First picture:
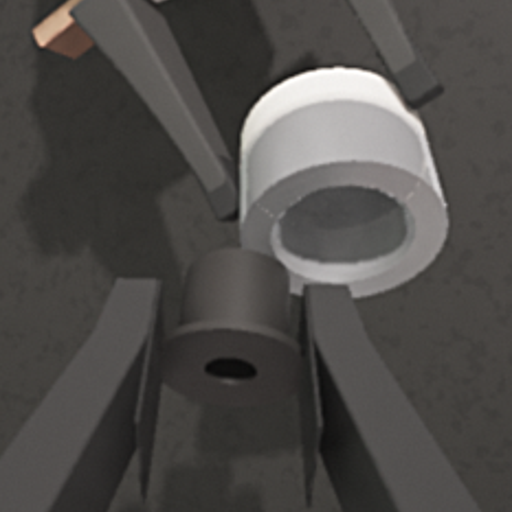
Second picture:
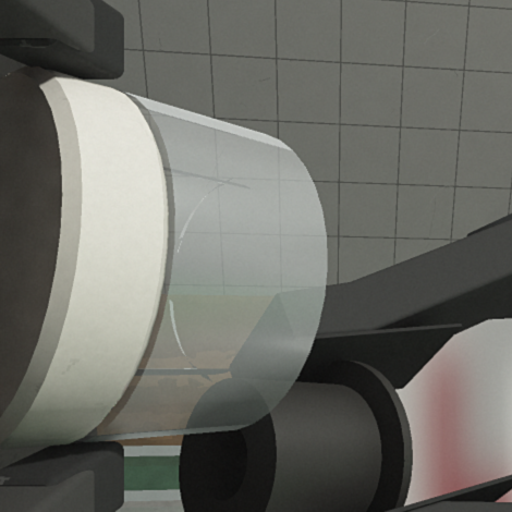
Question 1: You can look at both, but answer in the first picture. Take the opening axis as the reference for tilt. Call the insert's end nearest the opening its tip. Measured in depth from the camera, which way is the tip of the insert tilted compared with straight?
Toward the camera
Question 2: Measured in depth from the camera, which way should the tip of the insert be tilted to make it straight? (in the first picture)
Away from the camera
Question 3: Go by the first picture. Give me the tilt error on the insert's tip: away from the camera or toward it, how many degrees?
Toward the camera, 2°
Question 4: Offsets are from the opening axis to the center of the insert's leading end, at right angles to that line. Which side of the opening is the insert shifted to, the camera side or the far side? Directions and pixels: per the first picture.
The far side, 12.2 mm.
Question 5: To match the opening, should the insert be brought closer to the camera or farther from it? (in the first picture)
Closer
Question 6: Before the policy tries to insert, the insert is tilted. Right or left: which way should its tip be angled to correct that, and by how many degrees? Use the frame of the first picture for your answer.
Left, 4 degrees
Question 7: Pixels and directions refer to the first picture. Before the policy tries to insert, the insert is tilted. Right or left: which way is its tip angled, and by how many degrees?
Right, 4 degrees
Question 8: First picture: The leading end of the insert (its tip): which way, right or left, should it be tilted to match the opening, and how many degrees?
Left, 4°
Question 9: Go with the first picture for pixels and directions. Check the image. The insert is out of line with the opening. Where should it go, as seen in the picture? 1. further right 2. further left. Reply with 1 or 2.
1
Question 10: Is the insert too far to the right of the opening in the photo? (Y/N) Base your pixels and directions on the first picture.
N
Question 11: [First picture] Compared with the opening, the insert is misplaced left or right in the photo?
Left
